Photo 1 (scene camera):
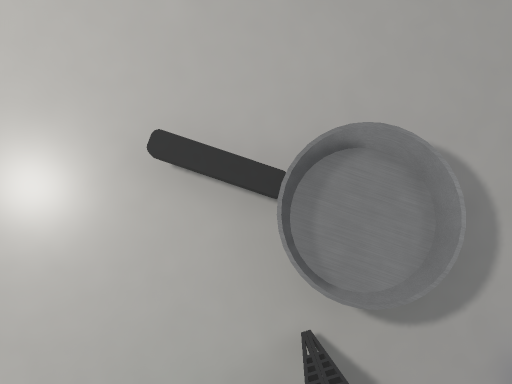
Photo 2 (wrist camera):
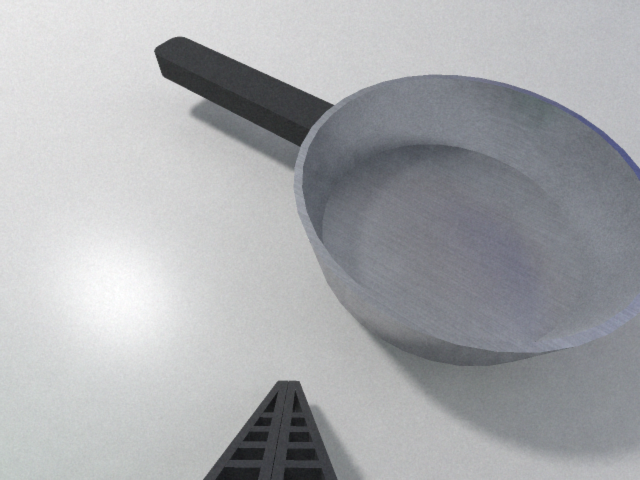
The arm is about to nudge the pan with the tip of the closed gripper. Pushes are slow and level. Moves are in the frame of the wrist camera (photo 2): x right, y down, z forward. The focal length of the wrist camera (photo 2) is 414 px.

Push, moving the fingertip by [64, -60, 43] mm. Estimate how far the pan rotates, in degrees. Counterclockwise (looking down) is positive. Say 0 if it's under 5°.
0
